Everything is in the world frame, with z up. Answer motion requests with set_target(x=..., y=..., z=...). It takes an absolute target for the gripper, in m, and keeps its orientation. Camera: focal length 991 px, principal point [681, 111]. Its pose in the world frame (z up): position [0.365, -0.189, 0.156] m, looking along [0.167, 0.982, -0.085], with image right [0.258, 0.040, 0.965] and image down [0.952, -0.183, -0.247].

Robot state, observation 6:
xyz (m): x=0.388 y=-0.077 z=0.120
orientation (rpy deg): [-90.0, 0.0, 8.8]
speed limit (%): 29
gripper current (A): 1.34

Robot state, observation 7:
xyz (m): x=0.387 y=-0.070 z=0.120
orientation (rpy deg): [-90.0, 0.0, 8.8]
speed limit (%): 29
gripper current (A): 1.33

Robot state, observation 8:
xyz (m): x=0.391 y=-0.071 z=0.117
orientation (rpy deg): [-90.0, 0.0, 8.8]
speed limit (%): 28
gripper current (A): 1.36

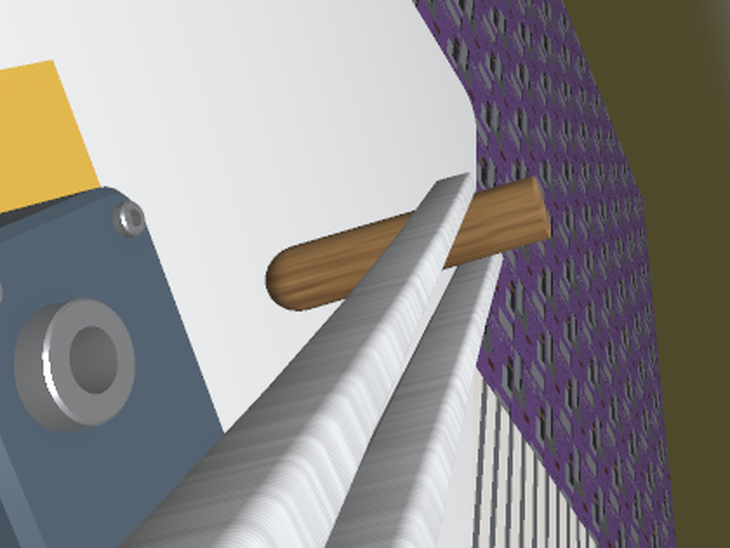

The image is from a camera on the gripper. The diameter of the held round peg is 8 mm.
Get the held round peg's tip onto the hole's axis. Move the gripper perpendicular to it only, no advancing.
set_target(x=0.394, y=-0.073, z=0.117)
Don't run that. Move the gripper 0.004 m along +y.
set_target(x=0.391, y=-0.067, z=0.117)
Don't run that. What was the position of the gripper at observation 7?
x=0.387 y=-0.070 z=0.120
